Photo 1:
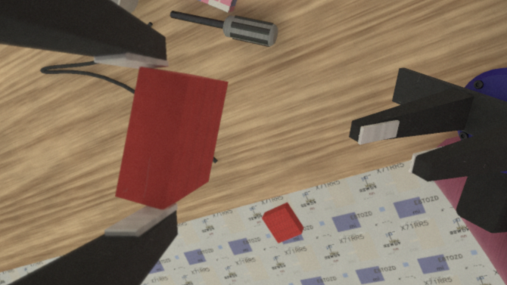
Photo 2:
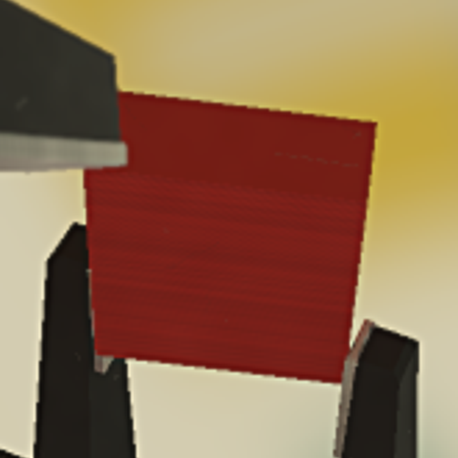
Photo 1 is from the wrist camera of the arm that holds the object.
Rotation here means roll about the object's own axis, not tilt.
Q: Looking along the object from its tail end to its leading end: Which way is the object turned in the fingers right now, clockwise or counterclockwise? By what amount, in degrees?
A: clockwise, 15°
